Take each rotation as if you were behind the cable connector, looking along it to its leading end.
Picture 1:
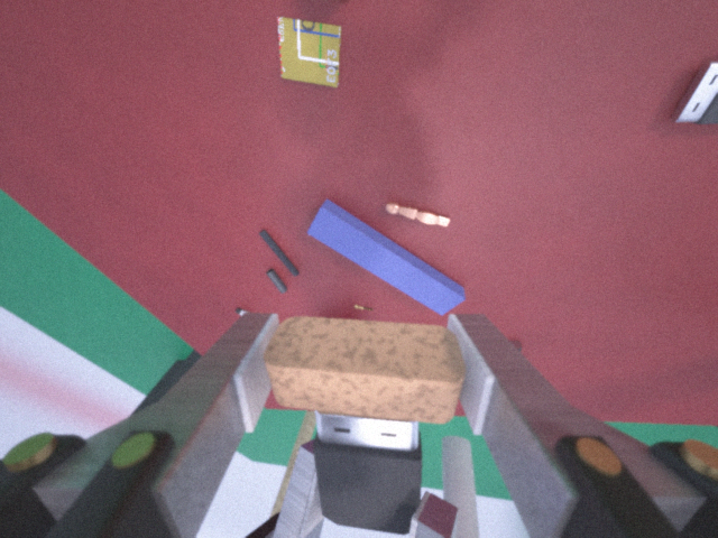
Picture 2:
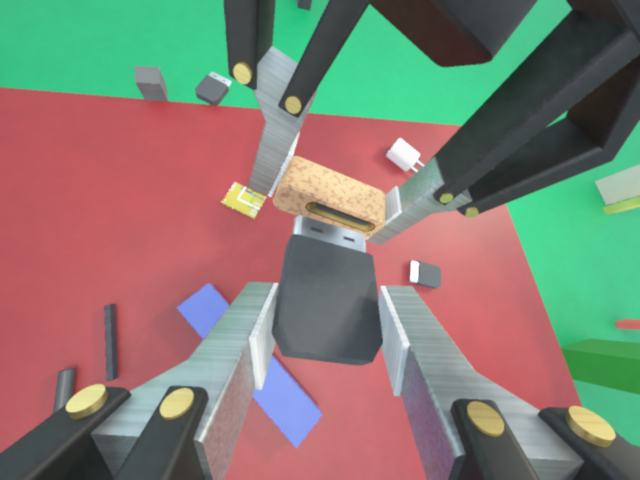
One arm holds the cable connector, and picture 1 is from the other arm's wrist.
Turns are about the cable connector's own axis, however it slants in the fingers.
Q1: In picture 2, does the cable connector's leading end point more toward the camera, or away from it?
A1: away
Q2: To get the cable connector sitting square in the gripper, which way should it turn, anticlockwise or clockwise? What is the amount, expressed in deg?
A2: anticlockwise, 23 degrees
